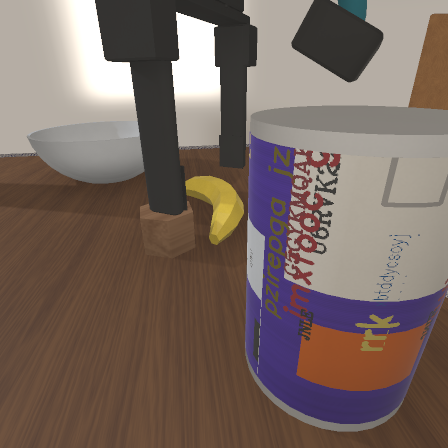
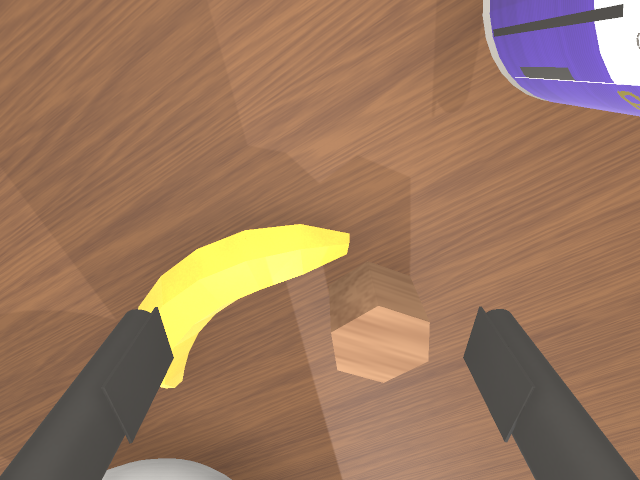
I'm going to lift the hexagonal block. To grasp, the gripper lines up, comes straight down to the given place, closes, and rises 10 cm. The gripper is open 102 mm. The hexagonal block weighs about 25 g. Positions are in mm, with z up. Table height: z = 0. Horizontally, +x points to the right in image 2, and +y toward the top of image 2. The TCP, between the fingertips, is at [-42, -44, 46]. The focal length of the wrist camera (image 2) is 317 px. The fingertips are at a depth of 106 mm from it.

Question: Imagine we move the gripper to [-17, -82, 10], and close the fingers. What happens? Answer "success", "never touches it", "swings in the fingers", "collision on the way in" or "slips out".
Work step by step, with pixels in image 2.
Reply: Open fingertips: [264, 335] and [471, 335]
Their height above the table: 10 mm
Way in: clear.
The fingers overlap it by 21 mm from their tips.
Width at the pads: 39 mm
Once gripped, the pads press on it head-on.
Weight: about 25 g
Center of mass: [375, 320], 13 mm horizontally from the middle of where it's gripped
The pads can hold that.
Answer: success

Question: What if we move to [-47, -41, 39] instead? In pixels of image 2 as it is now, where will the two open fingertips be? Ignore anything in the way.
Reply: [158, 311] and [451, 311]
